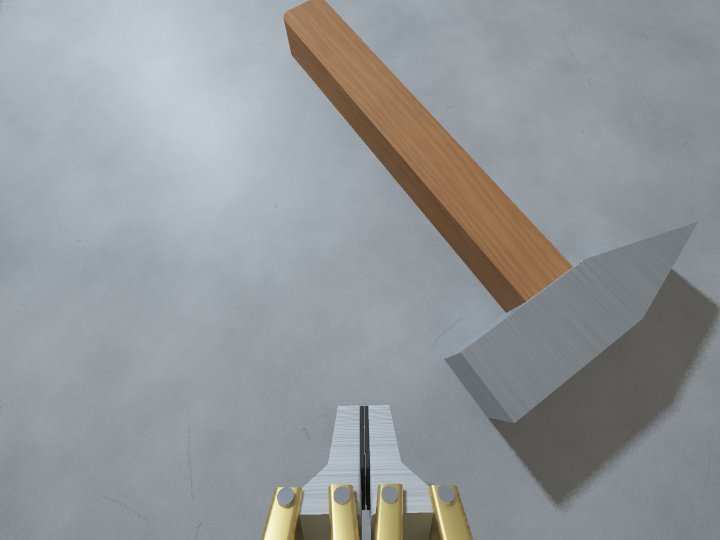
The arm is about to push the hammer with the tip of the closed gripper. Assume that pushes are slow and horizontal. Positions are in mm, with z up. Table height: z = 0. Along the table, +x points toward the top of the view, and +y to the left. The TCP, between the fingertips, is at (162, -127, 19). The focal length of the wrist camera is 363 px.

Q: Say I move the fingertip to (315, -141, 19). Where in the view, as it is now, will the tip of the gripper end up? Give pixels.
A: (390, 92)

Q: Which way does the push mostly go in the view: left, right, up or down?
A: up

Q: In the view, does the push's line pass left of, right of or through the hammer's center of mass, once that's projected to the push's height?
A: Left of it

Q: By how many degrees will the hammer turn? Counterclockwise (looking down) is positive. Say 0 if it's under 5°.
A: -12
